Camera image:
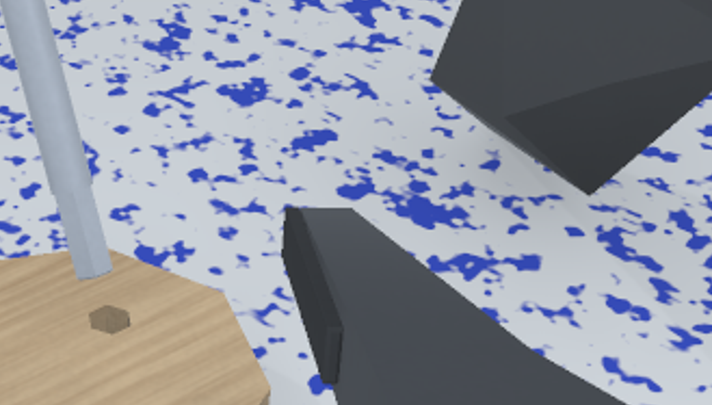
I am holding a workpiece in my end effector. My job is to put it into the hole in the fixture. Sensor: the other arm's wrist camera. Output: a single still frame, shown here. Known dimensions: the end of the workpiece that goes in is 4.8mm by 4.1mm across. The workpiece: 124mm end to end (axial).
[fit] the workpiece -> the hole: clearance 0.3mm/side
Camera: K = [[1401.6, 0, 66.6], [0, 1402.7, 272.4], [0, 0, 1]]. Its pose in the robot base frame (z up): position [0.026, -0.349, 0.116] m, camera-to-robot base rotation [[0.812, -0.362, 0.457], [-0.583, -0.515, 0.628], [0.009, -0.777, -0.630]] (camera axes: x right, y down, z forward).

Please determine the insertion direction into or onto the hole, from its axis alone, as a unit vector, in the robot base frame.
[0.00, 0.00, -1.00]

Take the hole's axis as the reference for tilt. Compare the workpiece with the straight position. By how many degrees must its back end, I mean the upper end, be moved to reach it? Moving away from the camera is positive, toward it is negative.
-26°

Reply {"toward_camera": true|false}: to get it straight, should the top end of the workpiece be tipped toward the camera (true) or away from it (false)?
{"toward_camera": true}

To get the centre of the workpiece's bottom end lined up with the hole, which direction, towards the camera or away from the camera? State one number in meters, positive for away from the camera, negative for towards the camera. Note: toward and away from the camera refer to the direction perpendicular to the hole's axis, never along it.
0.0032

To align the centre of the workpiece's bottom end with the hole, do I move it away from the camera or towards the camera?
Away

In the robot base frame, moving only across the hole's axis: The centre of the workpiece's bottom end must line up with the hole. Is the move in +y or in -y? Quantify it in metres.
0.0014 m +y

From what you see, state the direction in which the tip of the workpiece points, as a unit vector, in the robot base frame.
[-0.04, -0.51, -0.86]

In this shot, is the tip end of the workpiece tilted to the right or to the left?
It's tilted to the right.

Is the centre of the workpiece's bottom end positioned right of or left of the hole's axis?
Left

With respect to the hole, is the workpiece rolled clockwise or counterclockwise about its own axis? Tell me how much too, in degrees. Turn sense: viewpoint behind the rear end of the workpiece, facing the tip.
0 degrees

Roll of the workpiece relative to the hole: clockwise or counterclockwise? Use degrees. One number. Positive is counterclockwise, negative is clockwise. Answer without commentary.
0

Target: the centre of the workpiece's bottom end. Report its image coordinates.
(95,274)

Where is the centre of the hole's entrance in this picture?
(109,319)

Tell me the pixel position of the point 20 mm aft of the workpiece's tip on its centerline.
(48,101)

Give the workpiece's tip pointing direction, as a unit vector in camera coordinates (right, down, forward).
[0.26, 0.94, 0.20]

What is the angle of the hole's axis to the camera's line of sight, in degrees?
49

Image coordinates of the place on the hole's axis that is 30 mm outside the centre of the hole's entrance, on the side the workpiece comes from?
(117,102)

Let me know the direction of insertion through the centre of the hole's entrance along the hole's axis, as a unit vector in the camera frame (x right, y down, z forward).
[-0.01, 0.78, 0.63]

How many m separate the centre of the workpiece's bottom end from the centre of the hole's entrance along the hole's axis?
0.0094 m

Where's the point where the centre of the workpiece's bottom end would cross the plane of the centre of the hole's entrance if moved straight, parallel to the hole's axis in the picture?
(93,337)

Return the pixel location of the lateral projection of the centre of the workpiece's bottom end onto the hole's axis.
(112,257)

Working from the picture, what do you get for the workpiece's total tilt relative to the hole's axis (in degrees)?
31
